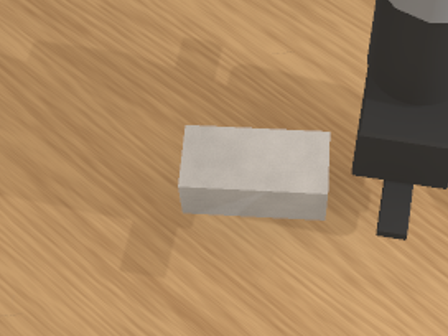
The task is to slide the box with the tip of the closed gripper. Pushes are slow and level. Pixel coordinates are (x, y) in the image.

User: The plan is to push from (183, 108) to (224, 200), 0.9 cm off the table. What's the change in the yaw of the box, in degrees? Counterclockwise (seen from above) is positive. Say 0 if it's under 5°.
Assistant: 47
